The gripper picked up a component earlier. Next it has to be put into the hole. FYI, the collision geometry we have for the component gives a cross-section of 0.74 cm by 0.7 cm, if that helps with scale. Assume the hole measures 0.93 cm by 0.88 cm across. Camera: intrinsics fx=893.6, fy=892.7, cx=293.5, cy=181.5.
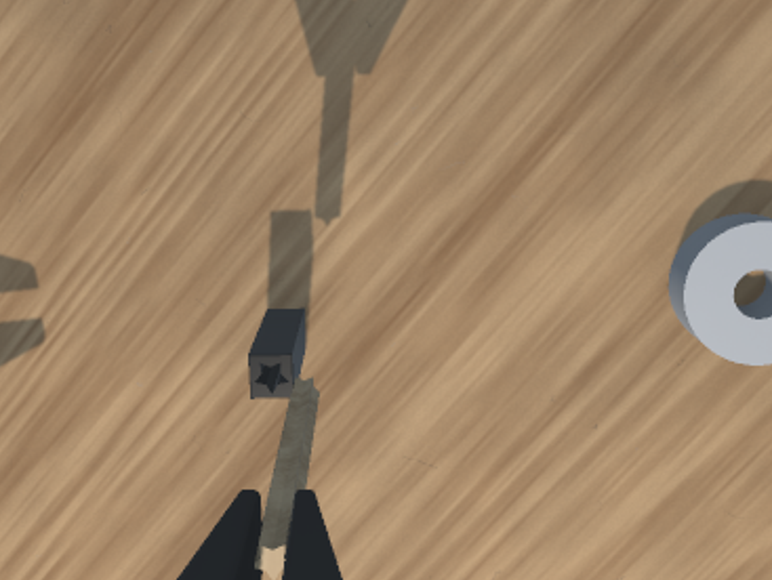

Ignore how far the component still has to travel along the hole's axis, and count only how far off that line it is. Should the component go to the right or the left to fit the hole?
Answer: It should go to the left.
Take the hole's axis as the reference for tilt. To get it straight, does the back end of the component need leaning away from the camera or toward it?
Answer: Toward the camera
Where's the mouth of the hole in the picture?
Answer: (271, 376)
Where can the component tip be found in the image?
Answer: (305, 388)
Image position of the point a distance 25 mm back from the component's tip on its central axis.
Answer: (296, 432)
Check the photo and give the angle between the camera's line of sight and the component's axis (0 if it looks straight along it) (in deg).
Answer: 23
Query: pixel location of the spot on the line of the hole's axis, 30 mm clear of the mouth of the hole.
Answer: (256, 422)
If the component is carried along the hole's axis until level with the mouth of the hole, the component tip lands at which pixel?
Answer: (307, 378)
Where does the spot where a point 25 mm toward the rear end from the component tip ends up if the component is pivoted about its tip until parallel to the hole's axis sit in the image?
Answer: (297, 428)
